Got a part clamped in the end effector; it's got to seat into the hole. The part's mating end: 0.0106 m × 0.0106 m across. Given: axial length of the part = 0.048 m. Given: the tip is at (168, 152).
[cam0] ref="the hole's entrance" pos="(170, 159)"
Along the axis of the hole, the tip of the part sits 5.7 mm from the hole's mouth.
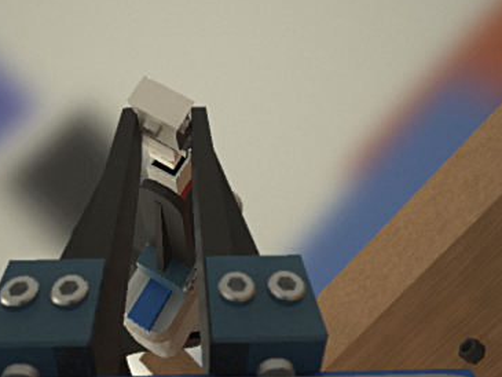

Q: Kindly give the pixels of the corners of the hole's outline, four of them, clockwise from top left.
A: (165, 144), (188, 155), (174, 176), (151, 164)
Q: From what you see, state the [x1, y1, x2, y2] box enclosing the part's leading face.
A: [153, 137, 184, 167]
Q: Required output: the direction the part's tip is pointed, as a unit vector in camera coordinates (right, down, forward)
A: [0.02, 0.39, 0.92]
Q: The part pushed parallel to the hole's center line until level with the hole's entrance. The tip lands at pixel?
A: (170, 159)
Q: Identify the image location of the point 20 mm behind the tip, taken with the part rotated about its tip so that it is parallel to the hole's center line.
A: (164, 123)
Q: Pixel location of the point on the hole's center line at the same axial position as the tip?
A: (168, 152)
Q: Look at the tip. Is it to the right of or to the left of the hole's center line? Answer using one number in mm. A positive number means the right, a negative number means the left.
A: 0
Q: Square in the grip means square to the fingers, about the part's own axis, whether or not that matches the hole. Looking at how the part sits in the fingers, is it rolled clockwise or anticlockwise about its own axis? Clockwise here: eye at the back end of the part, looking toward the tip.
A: clockwise
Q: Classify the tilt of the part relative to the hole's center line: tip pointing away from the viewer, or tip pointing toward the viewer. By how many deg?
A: 13 deg away
